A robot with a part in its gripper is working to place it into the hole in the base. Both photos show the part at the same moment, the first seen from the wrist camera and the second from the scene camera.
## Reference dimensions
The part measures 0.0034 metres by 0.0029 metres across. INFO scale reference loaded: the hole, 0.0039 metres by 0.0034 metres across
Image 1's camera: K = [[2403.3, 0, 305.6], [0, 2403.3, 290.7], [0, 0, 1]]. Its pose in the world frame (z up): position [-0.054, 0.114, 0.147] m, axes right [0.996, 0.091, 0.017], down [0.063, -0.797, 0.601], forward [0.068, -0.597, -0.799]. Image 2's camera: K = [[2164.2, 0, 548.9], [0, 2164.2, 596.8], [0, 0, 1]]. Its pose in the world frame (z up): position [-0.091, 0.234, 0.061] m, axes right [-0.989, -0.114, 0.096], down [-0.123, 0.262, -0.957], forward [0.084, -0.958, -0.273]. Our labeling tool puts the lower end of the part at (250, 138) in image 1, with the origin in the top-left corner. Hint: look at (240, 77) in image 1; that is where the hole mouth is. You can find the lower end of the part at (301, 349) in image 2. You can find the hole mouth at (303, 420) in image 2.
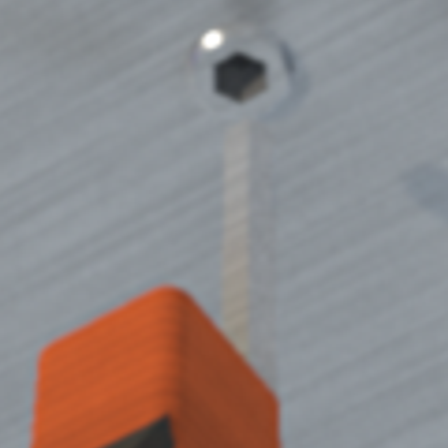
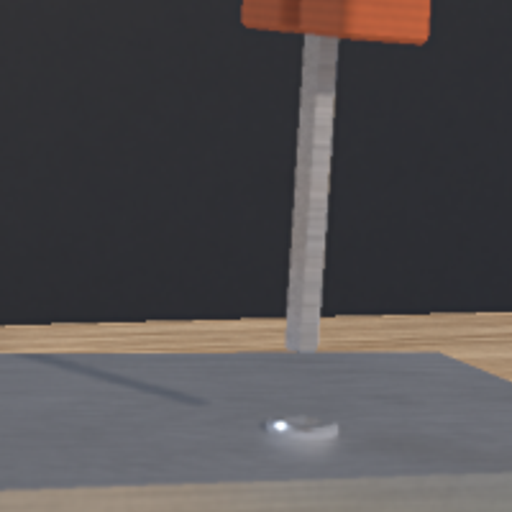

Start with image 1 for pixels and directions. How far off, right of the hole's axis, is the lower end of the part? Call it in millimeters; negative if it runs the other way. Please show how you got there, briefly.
Leading end at (250, 138), hole at (240, 77)
Gap along the axis ≈ 6.8 mm
Pushed straight in, it lands at (250, 78)
Its miss has a component of 10.6 px right
Scale that way ≈ 16.07 px/mm
Offset = 10.6 / 16.07 = 0.7 mm
Final answer: 0.7
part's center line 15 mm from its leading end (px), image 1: (249, 288)
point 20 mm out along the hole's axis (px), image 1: (238, 268)
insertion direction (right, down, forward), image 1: [-0.02, -0.60, 0.80]
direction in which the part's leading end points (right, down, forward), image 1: [-0.02, -0.60, 0.80]
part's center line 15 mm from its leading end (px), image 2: (311, 189)
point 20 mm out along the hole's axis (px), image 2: (317, 209)
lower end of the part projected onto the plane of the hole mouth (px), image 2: (296, 419)
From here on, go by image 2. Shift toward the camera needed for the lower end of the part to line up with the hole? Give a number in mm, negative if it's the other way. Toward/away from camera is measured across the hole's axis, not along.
0.2
